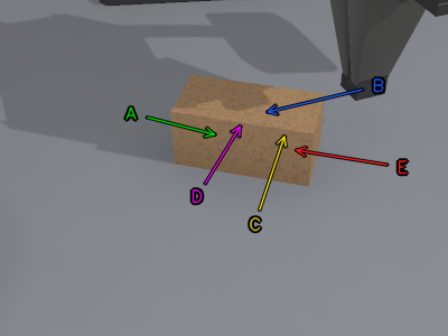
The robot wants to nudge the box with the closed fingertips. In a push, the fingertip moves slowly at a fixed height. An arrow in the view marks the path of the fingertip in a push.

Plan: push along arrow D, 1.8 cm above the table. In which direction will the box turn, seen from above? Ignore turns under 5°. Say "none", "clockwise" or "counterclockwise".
clockwise
